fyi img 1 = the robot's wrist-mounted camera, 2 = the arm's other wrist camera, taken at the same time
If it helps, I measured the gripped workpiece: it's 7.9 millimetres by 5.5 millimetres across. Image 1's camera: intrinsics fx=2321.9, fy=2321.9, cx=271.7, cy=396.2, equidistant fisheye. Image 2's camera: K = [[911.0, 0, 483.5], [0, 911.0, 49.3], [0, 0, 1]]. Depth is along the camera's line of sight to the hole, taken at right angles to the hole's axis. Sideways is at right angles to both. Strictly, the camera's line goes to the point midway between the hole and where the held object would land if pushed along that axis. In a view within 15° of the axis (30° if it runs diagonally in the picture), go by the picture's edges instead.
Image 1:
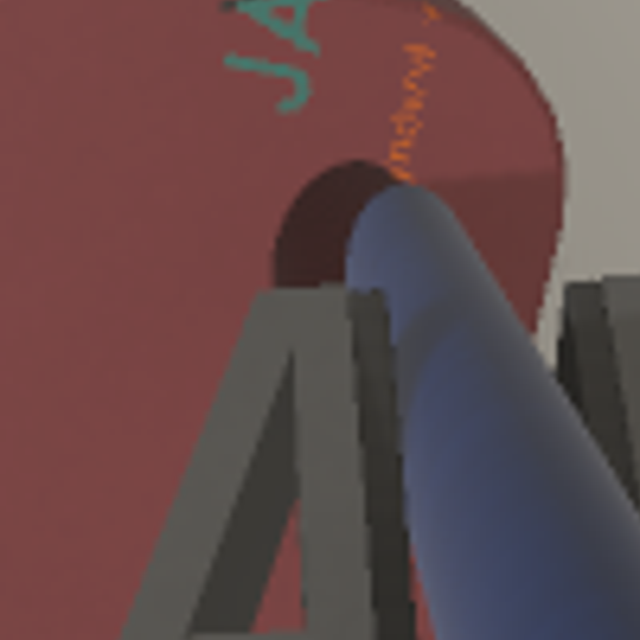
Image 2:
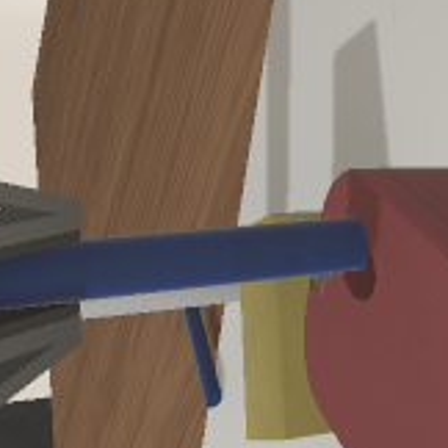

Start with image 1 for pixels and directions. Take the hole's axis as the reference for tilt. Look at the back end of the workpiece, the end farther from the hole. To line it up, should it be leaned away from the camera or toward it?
Away

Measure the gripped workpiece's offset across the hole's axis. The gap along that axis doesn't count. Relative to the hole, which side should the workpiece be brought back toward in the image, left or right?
Left

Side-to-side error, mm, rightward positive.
2.2 mm

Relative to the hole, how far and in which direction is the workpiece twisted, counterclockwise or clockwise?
It's twisted 13.9° counterclockwise.

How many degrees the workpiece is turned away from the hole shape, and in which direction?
13.9° counterclockwise

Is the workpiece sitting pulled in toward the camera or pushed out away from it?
Pushed out away from the camera, 1.6 mm.
